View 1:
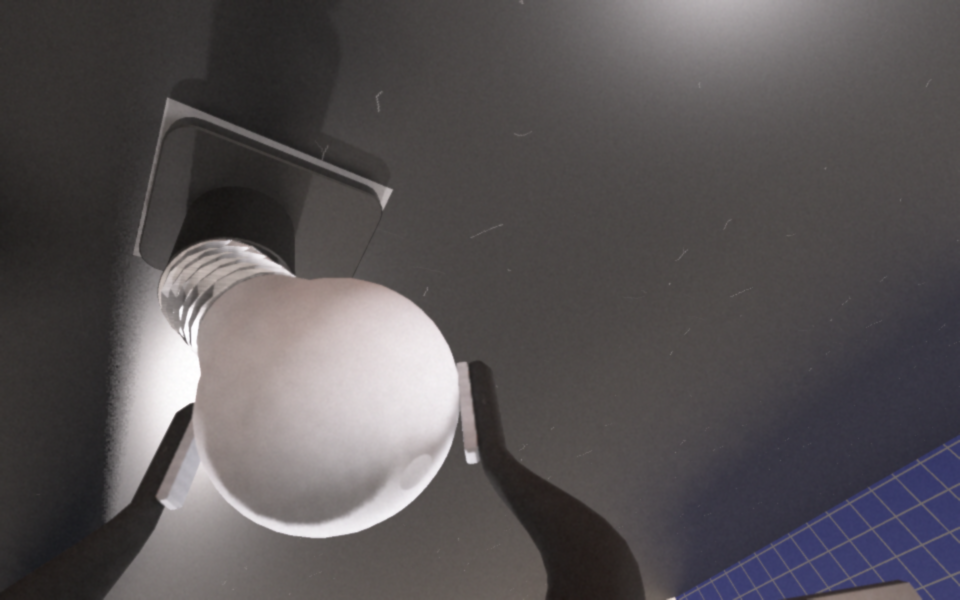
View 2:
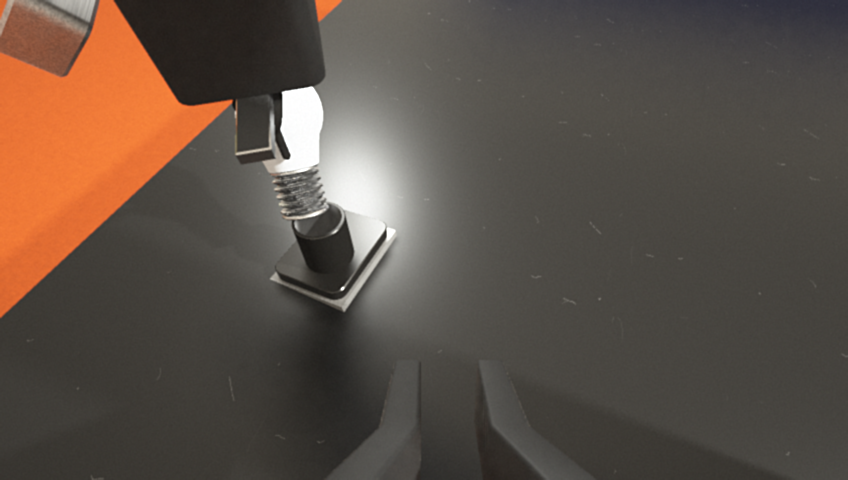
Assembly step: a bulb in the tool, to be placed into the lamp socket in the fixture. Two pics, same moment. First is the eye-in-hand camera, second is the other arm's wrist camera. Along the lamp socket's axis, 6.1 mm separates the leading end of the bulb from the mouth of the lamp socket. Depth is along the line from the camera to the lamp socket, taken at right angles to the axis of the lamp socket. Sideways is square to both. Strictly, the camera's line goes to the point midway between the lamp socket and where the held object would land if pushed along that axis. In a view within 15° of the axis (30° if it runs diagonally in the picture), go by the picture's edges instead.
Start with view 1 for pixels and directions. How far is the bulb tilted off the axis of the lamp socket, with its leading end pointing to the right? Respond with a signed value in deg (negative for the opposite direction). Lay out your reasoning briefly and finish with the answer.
Leading end at (217, 287)
50 mm back along its center line: (327, 389)
If it were straight, that would be at (179, 468)
The difference has a component of 131.0 px to the right
At about 6.54 px/mm, that's 131.0 / 6.54 = 20.0 mm
Its back end leans asin(20.0 / 50) = 24° that way, so its leading end points to the left
Answer: -24
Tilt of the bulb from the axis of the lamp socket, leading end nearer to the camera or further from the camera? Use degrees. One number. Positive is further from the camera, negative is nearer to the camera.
+17
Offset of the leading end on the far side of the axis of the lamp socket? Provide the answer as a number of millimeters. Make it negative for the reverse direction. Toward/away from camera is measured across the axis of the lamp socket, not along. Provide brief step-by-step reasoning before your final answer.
View 1: leading end at (217, 287), lamp socket at (232, 288)
View 2: leading end at (306, 213), lamp socket at (318, 219)
Let g be the gap along the axis, d the offset away from view 1's camera, and s the offset to the right in view 1
s ≈ -3.3 mm
In view 1 it looks 0.1 mm out along the axis: 0.59 g + 0.81 d + 0.02 s = 0.1
In view 2 it looks 4.8 mm out along the axis: 0.74 g - 0.44 d + 0.51 s = 4.8
Solving: g = 6.2 mm, d = -4.3 mm
Answer: -4.3
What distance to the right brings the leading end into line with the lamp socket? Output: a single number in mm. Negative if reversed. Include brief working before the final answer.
Leading end at (217, 287), lamp socket at (232, 288)
Gap along the axis ≈ 6.1 mm
Pushed straight in, it lands at (220, 273)
Its miss has a component of 14.6 px to the left
Scale that way ≈ 4.48 px/mm
Offset = 14.6 / 4.48 = 3.3 mm
Answer: +3.3
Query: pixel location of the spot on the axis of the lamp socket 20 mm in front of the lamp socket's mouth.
(224, 339)
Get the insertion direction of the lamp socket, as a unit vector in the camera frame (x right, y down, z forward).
[-0.32, -0.60, 0.73]
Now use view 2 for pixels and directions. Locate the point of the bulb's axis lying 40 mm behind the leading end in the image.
(286, 140)
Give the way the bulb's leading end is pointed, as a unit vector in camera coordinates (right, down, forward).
[0.16, 0.93, 0.32]
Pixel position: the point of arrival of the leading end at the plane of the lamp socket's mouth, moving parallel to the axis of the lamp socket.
(308, 221)
